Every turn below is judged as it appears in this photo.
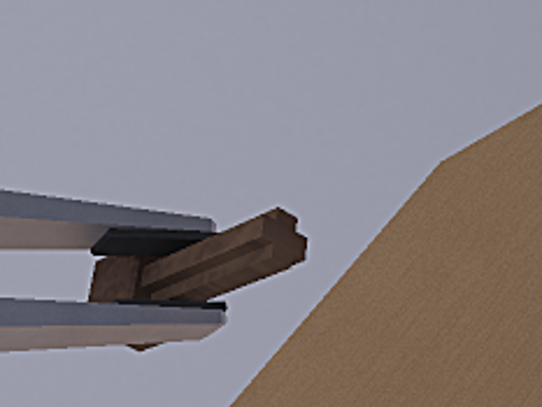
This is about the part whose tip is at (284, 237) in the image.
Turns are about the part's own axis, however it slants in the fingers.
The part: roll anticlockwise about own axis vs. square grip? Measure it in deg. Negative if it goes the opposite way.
-17
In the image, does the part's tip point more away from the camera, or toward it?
toward
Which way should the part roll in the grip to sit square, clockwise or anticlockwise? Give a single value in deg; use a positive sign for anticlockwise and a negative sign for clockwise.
17
